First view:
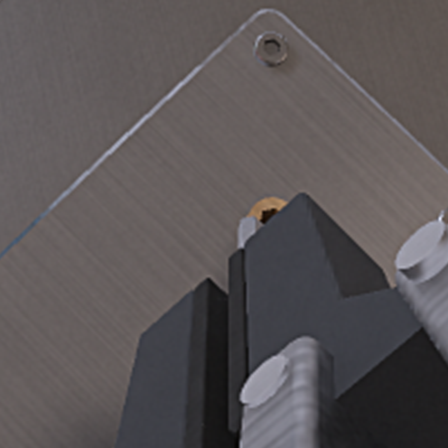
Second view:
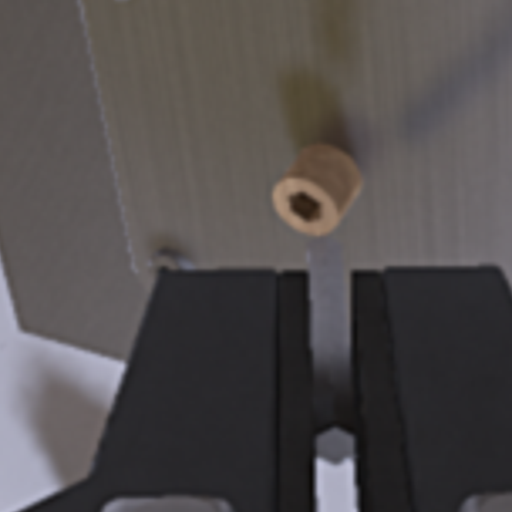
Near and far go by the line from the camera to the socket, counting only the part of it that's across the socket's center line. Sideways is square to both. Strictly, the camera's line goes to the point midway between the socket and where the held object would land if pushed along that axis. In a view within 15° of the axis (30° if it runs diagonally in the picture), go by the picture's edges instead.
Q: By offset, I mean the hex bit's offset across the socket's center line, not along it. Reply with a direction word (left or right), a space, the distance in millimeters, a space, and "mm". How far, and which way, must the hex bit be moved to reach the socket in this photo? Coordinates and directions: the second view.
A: left 3 mm
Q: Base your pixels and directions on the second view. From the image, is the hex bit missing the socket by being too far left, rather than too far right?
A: No
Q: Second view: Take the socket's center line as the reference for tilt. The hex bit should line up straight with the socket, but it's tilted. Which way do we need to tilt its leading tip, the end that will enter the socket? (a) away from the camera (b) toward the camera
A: b
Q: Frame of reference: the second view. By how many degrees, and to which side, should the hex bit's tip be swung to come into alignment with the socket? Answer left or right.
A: 13 degrees, right
